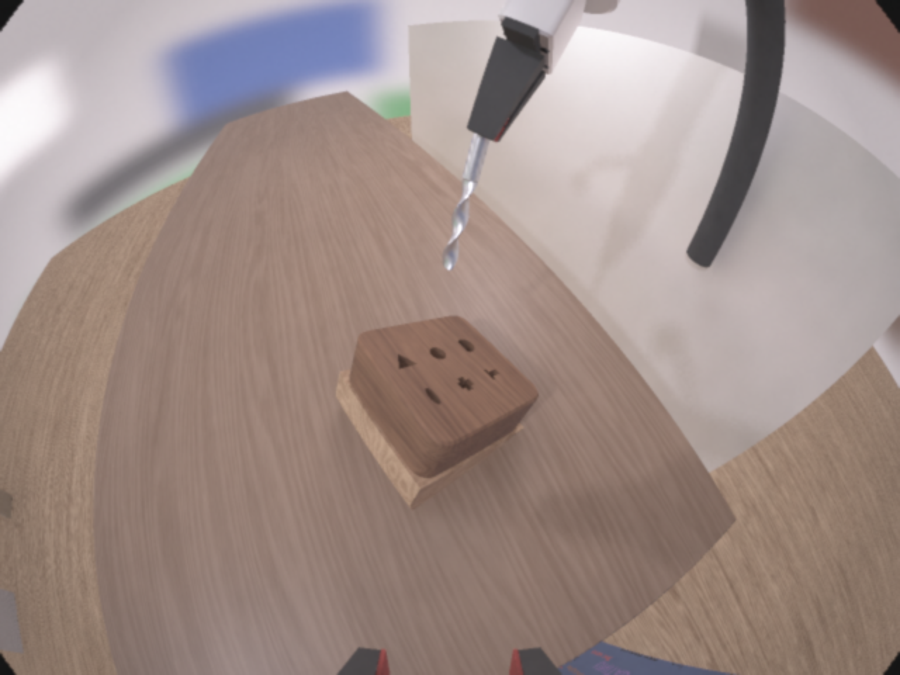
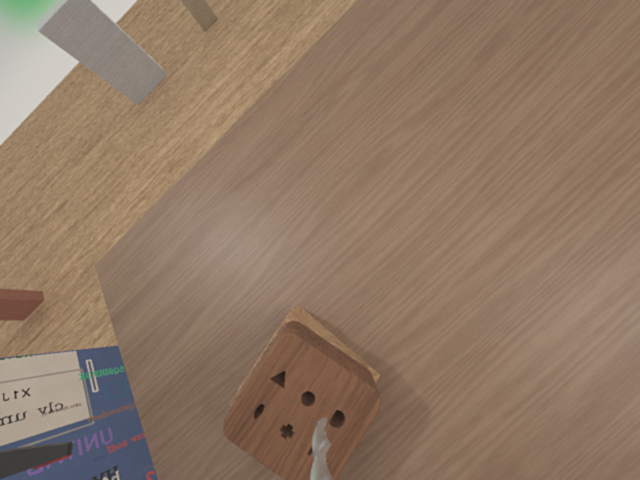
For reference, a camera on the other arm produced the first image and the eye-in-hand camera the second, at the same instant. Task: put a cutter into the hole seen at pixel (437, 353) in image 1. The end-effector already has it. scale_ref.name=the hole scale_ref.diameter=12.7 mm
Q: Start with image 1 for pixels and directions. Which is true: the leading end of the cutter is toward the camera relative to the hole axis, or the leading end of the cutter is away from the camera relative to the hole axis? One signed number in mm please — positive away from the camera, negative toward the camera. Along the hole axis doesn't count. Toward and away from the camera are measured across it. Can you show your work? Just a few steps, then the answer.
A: Image 1: leading end at (447, 266), hole at (437, 353)
Image 2: leading end at (321, 423), hole at (308, 398)
Let g be the gap along the axis, d the offset away from image 1's camera, and s the offset to the right in image 1
s ≈ -16.1 mm
In image 1 it looks 54.2 mm out along the axis: 0.8 g + 0.6 d + 0.02 s = 54.2
In image 2 it looks 9.7 mm across the axis (right is positive): 0.98 d + 0.19 s = 9.7
Solving: g = 58.4 mm, d = 13.0 mm
Answer: 13.0

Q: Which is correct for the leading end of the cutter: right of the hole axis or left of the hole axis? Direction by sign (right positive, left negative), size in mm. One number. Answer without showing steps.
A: -16.1

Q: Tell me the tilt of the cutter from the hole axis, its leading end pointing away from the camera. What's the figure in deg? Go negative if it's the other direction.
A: -1

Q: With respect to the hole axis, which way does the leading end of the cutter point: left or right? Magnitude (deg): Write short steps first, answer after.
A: Leading end at (447, 266)
50 mm back along its center line: (466, 193)
If it were straight, that would be at (475, 196)
The difference has a component of 9.3 px left
At about 1.66 px/mm, that's 9.3 / 1.66 = 5.6 mm
Its rear end leans asin(5.6 / 50) = 6° that way, so its leading end points right
Answer: right, 6 degrees
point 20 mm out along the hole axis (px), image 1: (447, 331)
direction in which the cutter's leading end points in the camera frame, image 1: [-0.23, 0.80, 0.55]
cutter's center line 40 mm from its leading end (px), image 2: (321, 470)
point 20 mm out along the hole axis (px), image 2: (306, 413)
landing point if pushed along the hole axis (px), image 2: (321, 377)
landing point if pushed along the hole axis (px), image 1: (421, 335)

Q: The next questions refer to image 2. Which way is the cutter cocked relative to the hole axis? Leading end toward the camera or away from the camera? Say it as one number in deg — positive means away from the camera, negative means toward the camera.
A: 6
